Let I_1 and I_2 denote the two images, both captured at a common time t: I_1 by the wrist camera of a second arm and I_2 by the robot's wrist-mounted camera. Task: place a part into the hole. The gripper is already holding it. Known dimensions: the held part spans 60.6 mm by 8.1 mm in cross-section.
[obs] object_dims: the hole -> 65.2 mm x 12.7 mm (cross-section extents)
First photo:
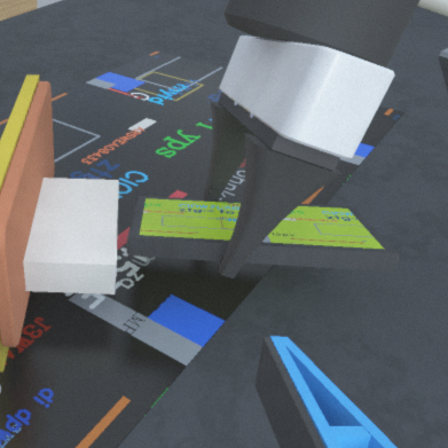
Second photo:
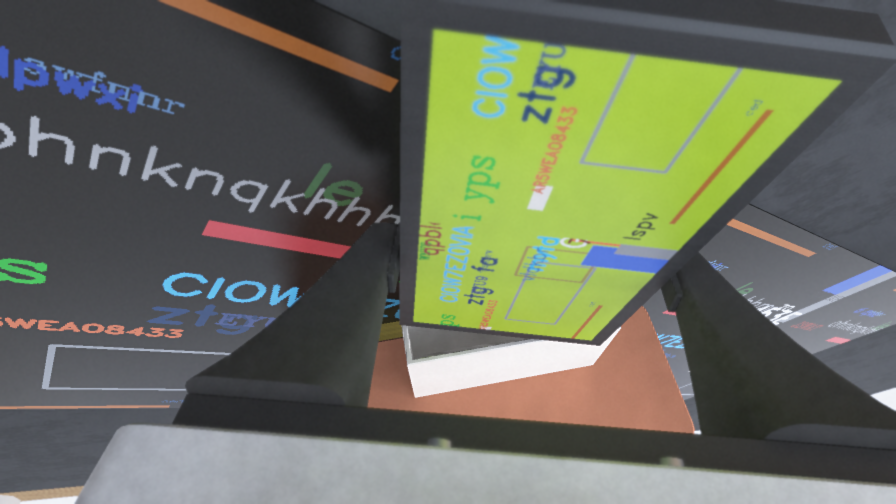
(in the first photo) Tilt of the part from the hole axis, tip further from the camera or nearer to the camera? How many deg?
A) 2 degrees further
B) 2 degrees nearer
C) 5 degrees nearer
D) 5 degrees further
D

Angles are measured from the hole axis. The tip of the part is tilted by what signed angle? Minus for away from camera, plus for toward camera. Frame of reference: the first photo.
-5°

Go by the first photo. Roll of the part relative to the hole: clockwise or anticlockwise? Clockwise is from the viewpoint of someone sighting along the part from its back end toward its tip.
clockwise

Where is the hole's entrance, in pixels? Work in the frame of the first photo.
x=117, y=232

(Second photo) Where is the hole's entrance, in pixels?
x=510, y=322

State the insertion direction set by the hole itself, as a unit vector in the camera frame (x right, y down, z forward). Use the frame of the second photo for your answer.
[0.01, 0.50, 0.86]

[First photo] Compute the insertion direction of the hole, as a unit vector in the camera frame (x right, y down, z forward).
[-1.00, -0.03, 0.03]

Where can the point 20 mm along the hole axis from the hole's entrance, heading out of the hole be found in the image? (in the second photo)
x=517, y=295

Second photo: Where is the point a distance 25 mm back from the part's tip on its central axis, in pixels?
x=516, y=289

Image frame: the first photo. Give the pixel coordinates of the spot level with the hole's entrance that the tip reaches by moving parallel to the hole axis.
x=117, y=222

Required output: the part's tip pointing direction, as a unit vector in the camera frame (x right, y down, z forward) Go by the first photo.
[-0.99, -0.06, 0.12]

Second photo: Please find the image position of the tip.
x=500, y=324

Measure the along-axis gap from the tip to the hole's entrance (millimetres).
6.7 mm

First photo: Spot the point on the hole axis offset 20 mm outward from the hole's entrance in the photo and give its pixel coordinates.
x=160, y=233

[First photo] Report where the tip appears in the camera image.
x=131, y=222

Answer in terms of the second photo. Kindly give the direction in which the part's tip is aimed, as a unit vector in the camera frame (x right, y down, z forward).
[-0.08, 0.49, 0.87]

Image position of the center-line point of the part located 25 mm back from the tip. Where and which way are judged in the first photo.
x=185, y=225

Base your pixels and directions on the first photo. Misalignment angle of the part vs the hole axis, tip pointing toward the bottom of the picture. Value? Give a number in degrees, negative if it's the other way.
-1

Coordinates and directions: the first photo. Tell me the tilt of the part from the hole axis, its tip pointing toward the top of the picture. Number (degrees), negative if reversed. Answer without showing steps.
1

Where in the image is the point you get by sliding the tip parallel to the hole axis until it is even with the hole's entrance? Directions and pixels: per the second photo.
x=498, y=332

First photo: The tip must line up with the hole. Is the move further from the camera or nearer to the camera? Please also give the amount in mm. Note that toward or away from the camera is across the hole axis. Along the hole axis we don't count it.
nearer, 2.1 mm
